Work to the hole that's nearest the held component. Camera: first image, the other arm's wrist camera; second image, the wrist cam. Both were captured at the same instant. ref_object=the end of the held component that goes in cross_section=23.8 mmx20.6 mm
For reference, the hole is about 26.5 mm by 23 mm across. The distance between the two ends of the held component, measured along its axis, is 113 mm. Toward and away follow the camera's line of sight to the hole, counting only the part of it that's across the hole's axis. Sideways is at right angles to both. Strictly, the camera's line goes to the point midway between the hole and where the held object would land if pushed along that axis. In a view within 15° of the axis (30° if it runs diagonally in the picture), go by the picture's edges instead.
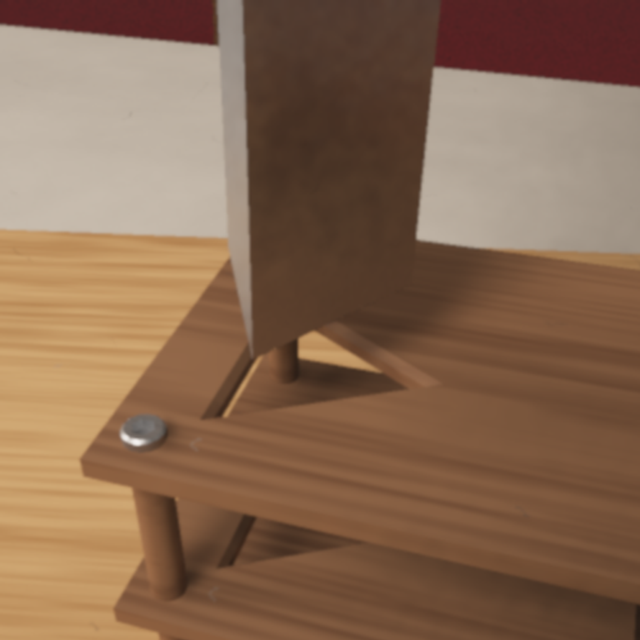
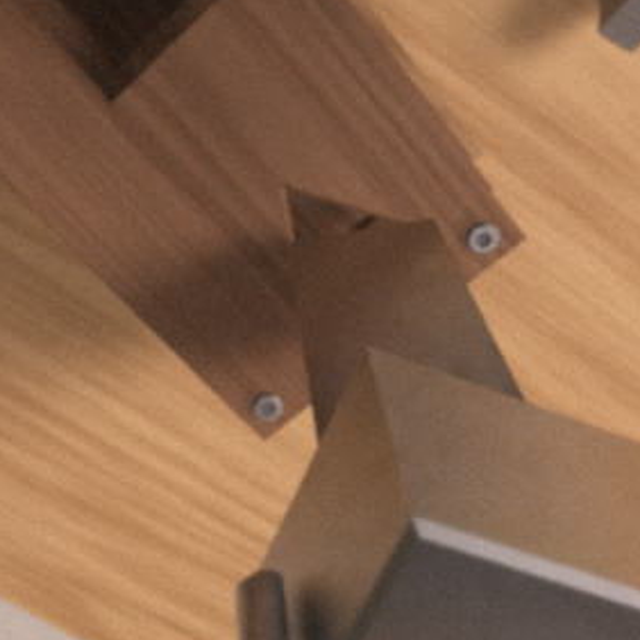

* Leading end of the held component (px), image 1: (297, 301)
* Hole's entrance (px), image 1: (307, 360)
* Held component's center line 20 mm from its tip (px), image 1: (299, 140)
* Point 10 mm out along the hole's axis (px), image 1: (306, 293)
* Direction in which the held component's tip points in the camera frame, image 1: [0.00, 0.77, 0.63]
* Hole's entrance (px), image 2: (342, 254)
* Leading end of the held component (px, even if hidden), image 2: (363, 268)
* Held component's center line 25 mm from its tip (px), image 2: (381, 327)
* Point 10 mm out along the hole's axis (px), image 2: (349, 276)
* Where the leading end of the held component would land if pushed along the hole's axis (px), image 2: (355, 246)
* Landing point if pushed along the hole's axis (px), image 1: (299, 371)
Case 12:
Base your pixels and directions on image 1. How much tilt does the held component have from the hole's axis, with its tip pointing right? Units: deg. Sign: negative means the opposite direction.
-1.5
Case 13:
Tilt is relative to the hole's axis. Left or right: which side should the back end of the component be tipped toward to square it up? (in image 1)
Left
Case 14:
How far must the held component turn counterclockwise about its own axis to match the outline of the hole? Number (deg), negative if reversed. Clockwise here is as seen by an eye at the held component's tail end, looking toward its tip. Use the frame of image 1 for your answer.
-27.6
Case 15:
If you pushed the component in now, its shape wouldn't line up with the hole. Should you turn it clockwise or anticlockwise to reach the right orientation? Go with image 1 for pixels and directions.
Turn it clockwise.
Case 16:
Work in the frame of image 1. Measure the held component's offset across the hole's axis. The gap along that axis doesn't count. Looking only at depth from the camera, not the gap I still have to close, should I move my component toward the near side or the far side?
Toward the far side.
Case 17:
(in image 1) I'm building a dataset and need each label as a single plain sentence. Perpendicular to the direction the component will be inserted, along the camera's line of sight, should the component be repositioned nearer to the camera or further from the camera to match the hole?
It should be repositioned further from the camera.
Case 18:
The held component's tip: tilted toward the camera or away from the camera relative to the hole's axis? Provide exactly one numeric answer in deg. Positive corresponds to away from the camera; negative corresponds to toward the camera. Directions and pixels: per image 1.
+0.6
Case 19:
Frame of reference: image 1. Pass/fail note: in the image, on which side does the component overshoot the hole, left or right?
Left
